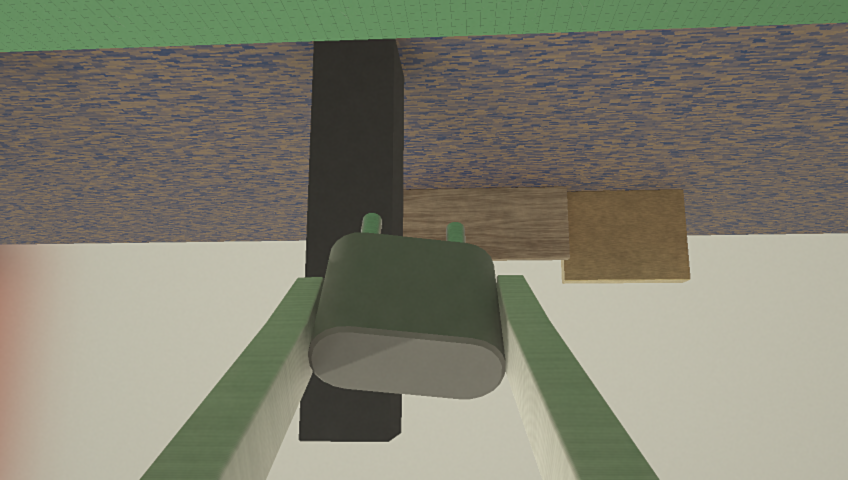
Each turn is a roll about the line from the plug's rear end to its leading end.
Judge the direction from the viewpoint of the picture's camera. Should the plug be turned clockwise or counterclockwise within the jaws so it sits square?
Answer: counterclockwise
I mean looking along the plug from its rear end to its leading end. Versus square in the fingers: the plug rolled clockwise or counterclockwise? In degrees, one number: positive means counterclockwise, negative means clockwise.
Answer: -8
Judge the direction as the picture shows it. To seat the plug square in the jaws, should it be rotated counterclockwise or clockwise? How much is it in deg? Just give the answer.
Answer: counterclockwise, 8 deg
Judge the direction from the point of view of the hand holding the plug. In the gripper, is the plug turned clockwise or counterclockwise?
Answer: clockwise
